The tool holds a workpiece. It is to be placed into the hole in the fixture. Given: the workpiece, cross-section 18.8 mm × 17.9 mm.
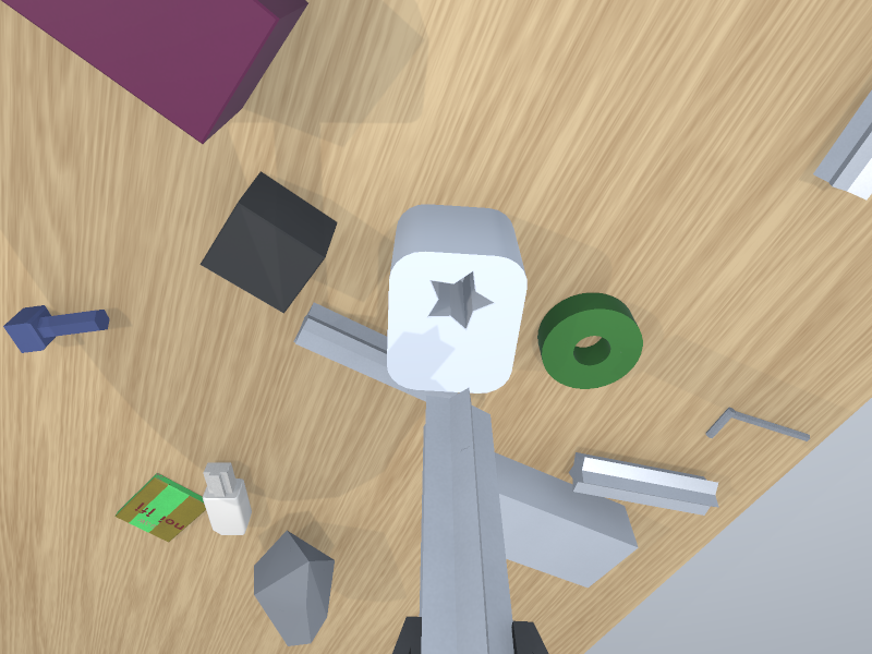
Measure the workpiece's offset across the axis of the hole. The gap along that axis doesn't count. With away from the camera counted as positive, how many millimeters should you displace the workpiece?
-7.8 mm
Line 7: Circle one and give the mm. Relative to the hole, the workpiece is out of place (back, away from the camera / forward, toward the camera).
Back, away from the camera, 7.8 mm
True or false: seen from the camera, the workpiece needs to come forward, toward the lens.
True
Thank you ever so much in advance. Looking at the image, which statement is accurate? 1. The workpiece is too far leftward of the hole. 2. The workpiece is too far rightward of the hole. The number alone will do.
1
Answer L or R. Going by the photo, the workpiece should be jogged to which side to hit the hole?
R
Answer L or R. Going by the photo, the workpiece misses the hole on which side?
L
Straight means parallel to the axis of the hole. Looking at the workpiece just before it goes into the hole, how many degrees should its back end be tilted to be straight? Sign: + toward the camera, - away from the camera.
+2°
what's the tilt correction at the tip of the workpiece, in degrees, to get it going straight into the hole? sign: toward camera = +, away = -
-2°
